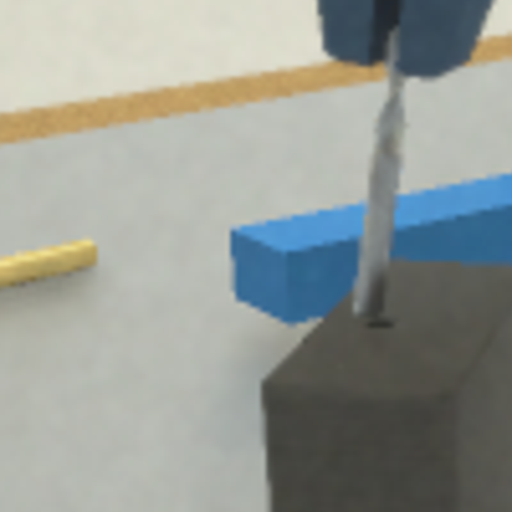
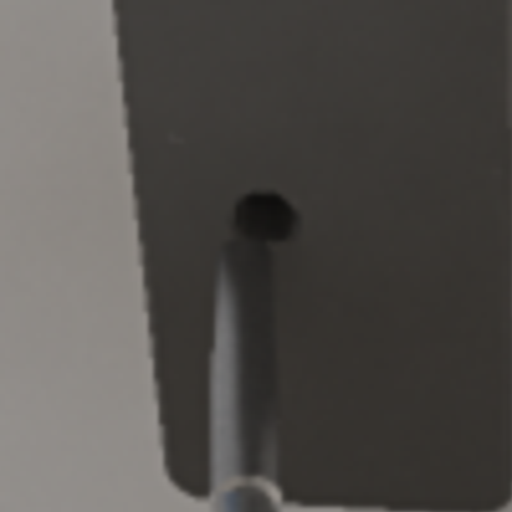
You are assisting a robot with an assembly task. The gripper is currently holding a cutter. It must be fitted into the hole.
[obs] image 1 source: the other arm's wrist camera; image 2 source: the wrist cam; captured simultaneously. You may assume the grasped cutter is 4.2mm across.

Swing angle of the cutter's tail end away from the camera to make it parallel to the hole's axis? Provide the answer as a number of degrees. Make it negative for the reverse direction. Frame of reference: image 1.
2

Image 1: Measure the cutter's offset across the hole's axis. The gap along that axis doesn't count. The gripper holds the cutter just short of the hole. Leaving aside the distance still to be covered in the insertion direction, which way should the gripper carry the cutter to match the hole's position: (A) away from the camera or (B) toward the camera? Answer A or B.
A

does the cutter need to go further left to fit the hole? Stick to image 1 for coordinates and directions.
no

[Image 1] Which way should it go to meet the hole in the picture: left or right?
Right

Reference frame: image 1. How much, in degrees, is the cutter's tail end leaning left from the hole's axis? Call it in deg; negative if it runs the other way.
-9

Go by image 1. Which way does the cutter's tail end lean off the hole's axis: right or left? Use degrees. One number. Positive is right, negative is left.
9
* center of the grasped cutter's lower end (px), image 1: (367, 314)
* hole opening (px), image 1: (380, 322)
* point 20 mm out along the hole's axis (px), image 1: (374, 186)
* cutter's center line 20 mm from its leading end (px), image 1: (384, 179)
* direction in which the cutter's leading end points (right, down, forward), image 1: [-0.14, 0.91, 0.39]
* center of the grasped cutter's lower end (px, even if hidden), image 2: (245, 257)
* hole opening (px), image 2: (264, 221)
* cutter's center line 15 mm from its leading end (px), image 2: (245, 400)
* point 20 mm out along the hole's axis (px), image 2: (217, 416)
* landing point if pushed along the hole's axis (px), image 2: (248, 242)
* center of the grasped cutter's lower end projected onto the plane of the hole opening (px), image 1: (368, 325)

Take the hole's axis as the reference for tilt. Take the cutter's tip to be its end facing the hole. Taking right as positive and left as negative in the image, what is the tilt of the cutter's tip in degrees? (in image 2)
-9°

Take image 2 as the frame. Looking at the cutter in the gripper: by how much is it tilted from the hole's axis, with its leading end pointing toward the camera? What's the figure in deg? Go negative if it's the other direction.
-3
